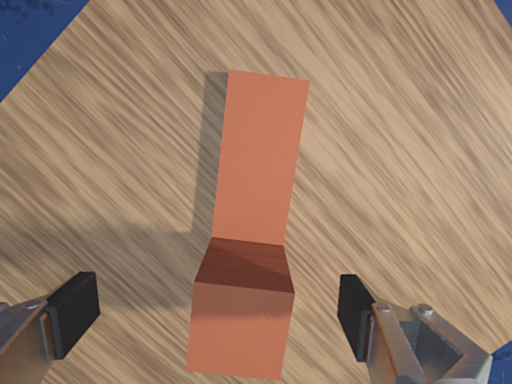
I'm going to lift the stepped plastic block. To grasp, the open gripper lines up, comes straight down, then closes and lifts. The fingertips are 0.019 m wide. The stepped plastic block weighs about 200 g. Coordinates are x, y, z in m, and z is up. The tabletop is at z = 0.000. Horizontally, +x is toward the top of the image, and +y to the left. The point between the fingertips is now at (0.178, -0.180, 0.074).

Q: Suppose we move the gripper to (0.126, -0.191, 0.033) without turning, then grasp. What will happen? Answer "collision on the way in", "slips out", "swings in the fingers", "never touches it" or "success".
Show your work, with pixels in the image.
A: Open fingertips: (160, 331) and (332, 333)
Their height above the table: 0.033 m
Way in: clear.
The fingers overlap it by 0.036 m from their tips.
Width at the pads: 0.048 m
Once gripped, the pads press on it head-on.
Weight: about 200 g
Center of mass: (245, 259), 0.043 m horizontally from the middle of where it's gripped
The pads can hold that.
Answer: success
